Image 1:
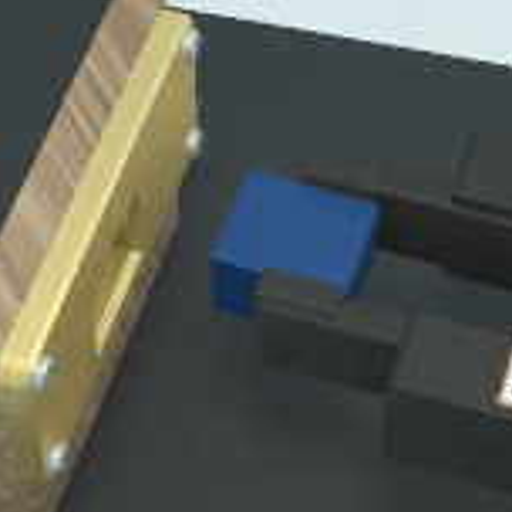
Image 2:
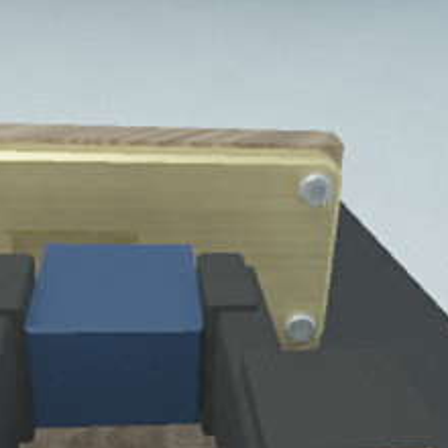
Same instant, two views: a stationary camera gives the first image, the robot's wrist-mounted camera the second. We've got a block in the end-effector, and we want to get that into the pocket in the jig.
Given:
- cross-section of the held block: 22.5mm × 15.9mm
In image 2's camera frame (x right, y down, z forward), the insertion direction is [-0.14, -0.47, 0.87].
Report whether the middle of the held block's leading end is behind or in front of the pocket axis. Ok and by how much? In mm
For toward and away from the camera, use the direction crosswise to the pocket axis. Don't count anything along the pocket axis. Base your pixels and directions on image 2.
9.6 mm in front

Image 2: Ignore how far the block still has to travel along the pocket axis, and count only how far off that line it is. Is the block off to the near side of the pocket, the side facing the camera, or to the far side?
near

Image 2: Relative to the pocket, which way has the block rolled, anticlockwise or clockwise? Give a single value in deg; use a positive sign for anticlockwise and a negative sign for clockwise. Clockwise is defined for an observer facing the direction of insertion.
0

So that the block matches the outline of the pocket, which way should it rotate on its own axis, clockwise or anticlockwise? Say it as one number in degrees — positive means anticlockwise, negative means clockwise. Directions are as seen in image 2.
0

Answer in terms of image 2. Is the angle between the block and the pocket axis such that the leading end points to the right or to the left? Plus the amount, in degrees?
1° right

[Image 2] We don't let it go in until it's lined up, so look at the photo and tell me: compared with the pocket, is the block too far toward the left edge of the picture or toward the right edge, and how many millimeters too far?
Toward the right edge, 7.6 mm

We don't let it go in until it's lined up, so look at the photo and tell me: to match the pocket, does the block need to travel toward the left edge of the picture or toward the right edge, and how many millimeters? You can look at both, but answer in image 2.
Toward the left edge, 7.6 mm
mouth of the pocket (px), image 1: [117, 272]
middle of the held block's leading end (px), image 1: [229, 238]
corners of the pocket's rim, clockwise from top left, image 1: [135, 201], [139, 253], [100, 343], [94, 293]
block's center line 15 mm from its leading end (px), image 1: [302, 258]
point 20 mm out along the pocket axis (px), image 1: [213, 298]
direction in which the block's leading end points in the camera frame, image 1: [-0.95, -0.29, 0.15]
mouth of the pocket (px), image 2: [76, 280]
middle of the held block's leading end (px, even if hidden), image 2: [120, 287]
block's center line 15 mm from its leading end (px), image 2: [118, 334]
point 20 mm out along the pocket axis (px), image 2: [70, 333]
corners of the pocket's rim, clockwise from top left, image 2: [9, 239], [138, 240], [138, 318], [16, 319]
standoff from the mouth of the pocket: 20.8 mm
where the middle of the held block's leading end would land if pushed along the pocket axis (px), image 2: [120, 236]
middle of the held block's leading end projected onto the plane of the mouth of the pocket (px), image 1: [129, 212]

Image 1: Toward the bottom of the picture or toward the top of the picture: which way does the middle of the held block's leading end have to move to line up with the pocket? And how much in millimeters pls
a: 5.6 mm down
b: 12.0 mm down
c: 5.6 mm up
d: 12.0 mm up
b

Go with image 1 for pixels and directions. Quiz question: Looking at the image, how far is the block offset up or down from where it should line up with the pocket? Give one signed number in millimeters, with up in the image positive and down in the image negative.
+12.0 mm

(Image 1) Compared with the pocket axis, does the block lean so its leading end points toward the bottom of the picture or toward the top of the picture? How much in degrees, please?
1° up

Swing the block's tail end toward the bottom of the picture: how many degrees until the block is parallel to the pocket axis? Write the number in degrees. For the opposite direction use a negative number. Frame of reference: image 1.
-1
